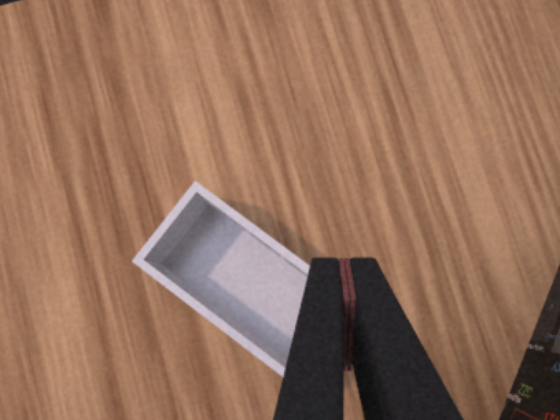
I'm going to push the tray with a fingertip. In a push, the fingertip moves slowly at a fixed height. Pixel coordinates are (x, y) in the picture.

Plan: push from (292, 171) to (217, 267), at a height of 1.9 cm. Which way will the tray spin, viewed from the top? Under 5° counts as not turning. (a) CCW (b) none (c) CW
a
